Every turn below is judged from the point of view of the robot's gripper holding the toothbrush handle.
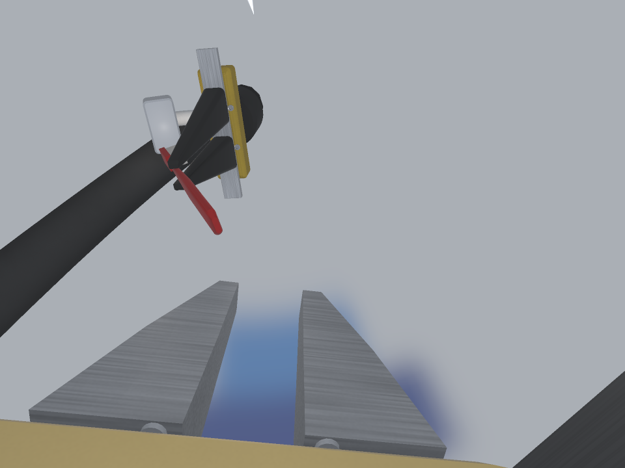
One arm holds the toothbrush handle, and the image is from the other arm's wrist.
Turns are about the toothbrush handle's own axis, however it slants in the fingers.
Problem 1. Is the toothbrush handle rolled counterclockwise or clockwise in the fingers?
clockwise
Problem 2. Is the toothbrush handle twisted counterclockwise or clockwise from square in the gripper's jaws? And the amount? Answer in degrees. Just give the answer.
9 degrees clockwise
